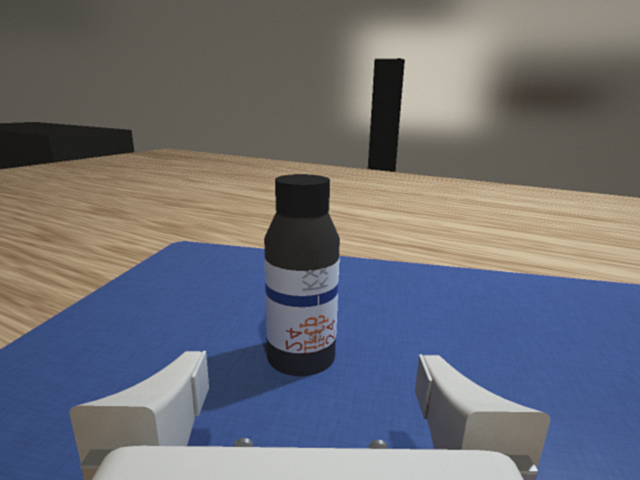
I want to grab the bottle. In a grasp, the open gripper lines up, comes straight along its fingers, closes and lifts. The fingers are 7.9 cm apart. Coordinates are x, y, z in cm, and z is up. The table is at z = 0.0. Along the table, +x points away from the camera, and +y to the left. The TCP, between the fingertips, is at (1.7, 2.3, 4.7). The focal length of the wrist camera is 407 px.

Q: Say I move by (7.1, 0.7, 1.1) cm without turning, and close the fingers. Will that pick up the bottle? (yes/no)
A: yes

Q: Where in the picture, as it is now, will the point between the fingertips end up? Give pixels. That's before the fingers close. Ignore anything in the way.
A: (302, 267)

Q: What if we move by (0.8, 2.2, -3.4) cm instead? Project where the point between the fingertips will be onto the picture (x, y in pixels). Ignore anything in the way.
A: (260, 425)

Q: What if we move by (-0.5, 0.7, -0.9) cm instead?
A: (292, 399)
